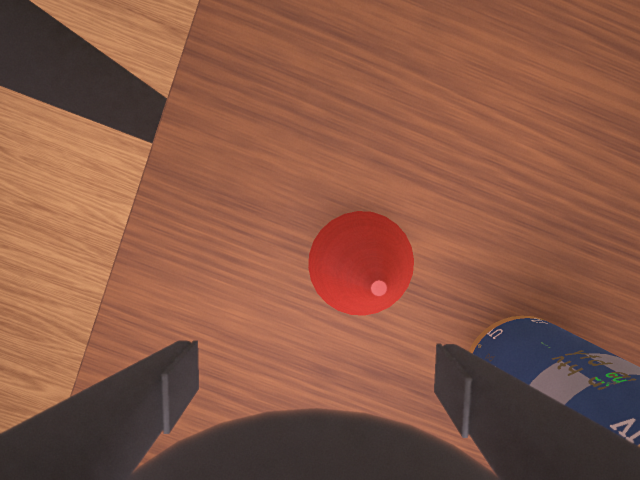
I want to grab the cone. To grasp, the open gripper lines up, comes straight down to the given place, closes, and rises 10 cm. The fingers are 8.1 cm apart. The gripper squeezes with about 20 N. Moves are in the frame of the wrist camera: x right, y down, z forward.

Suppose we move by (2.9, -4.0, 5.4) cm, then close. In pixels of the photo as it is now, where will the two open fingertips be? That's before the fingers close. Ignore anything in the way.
(294, 244) and (453, 247)

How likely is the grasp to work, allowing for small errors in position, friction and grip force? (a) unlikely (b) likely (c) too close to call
a
